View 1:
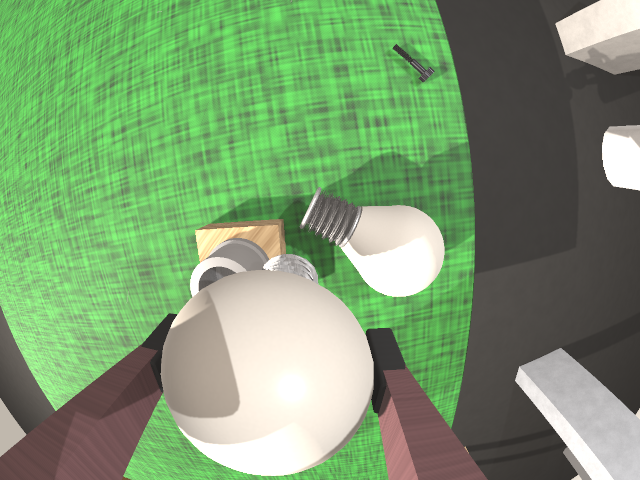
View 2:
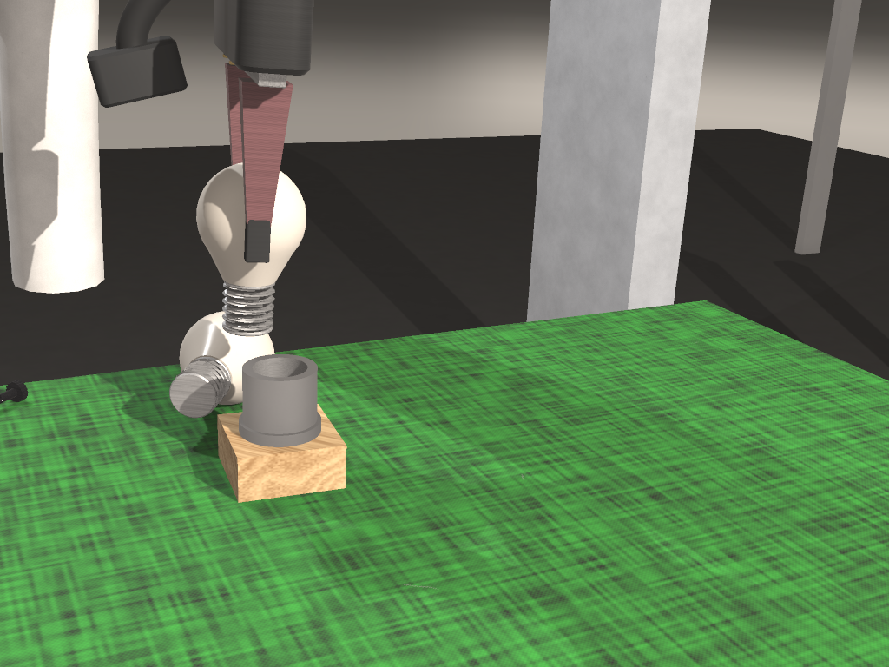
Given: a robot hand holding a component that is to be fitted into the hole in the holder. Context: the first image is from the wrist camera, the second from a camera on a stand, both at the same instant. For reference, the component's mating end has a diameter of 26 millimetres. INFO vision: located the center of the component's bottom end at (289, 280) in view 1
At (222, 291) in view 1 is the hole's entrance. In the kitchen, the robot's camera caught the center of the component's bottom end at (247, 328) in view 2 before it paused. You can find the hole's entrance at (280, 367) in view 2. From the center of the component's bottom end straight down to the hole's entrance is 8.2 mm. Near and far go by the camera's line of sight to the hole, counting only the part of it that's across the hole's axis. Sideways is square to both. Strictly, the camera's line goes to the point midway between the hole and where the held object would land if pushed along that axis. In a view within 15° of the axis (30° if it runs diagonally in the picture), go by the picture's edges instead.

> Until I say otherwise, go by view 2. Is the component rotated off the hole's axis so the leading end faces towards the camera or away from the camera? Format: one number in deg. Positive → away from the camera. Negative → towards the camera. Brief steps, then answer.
If it were straight, the component would be seen about 71° from end-on
It's seen about 71° from end-on
Its tail end leans 71 - 71 = 0°
So: 0
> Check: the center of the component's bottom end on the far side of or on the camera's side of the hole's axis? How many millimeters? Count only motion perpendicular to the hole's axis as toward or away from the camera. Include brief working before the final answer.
View 2: leading end at (247, 328), hole at (280, 367)
View 1: leading end at (289, 280), hole at (222, 291)
Let g be the gap along the axis, d the offset away from view 2's camera, and s the offset to the right in view 2
s ≈ -15.7 mm
In view 2 it looks 19.5 mm out along the axis: 0.93 g + 0.36 d + 0.01 s = 19.5
In view 1 it looks 19.3 mm across the axis (right is positive): 0.84 d + 0.54 s = 19.3
Solving: g = 8.3 mm, d = 33.1 mm
So: far side, 33.1 mm
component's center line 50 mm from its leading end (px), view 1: (271, 354)
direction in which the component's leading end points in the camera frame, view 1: [0.00, -0.28, 0.96]
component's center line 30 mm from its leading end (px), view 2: (249, 271)
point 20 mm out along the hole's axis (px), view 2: (279, 327)
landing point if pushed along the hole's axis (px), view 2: (247, 344)
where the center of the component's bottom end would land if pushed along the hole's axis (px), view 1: (291, 273)
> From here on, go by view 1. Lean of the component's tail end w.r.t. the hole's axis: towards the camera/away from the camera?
away
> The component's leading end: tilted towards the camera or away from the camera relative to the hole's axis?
towards
